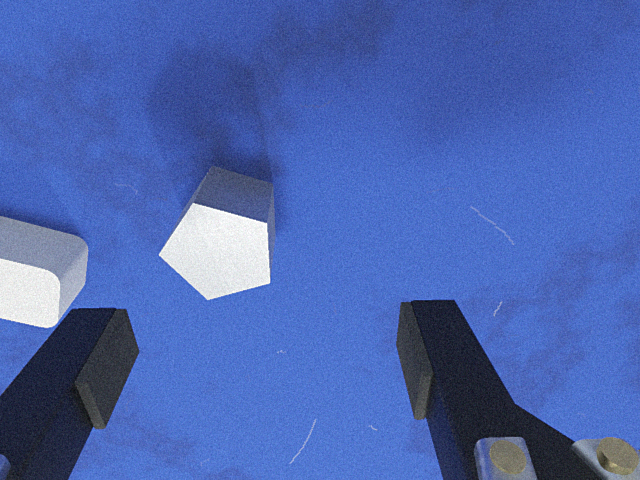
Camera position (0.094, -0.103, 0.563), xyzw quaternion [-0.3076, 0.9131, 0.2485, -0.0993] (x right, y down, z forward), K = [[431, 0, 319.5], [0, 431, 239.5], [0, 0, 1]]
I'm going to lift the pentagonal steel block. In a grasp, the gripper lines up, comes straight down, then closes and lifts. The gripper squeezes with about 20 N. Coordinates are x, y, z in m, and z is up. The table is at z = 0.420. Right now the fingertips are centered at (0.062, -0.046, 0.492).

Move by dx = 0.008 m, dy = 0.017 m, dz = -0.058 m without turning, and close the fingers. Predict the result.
It's held firmly, and lifts cleanly.
